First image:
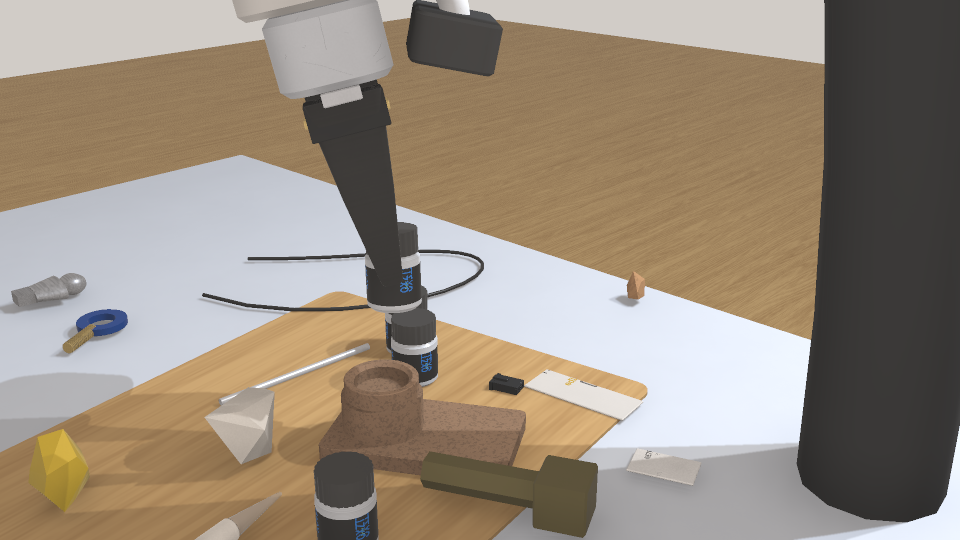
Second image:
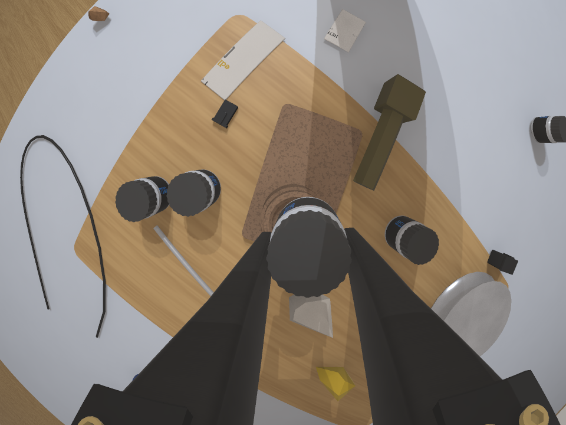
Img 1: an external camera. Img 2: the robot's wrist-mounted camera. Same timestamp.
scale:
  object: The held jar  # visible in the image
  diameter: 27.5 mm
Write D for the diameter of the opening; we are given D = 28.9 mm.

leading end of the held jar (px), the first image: [394, 305]
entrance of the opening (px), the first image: [381, 376]
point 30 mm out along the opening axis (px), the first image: [378, 324]
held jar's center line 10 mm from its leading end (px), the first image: [393, 286]
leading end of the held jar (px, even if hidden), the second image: [307, 226]
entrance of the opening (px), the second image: [296, 224]
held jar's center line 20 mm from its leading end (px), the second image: [308, 240]
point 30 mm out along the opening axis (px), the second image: [300, 238]
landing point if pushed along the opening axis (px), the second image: [299, 210]
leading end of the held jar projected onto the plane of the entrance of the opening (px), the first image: [397, 377]
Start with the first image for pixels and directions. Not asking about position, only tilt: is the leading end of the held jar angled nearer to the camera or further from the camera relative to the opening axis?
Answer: nearer
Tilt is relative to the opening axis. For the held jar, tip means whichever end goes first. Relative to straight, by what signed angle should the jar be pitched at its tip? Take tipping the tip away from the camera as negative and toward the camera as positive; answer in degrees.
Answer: -6°
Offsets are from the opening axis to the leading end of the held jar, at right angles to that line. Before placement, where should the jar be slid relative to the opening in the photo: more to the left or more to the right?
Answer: It should be slid more to the left.
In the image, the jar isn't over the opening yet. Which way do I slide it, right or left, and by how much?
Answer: Left, 8.5 mm
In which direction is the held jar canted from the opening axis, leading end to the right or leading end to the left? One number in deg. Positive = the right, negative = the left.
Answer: 0
